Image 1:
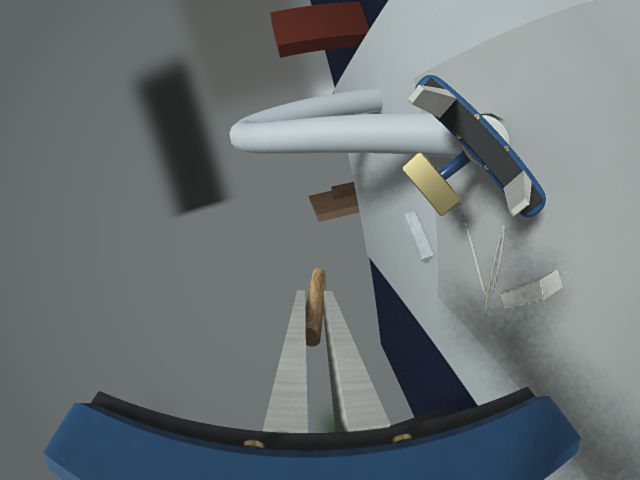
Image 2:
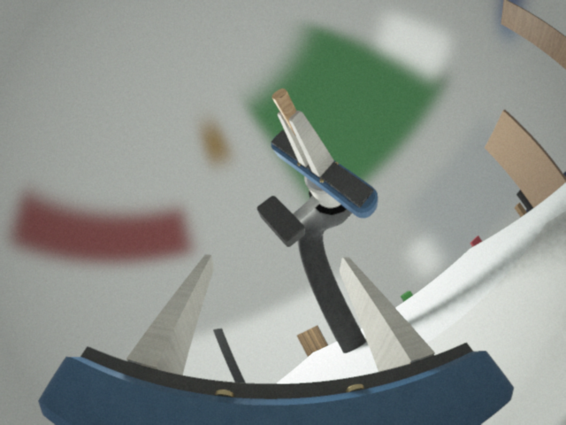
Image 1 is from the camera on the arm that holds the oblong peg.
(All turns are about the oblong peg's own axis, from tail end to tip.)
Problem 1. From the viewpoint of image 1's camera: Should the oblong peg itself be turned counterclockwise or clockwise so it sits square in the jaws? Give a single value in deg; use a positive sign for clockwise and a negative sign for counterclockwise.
15
